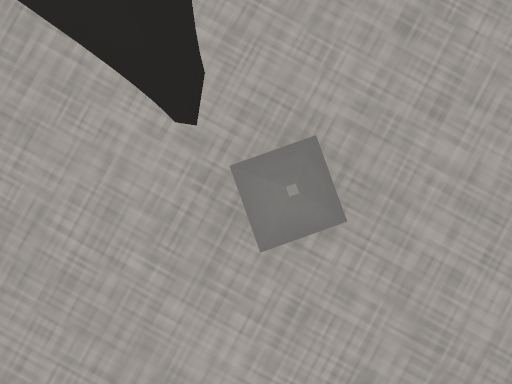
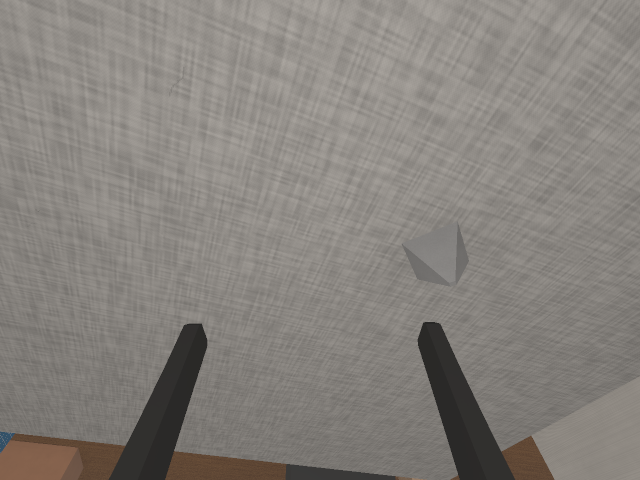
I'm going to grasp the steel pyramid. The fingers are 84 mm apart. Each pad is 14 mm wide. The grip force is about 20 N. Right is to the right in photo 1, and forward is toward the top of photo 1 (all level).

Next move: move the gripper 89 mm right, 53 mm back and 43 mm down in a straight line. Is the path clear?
Yes.
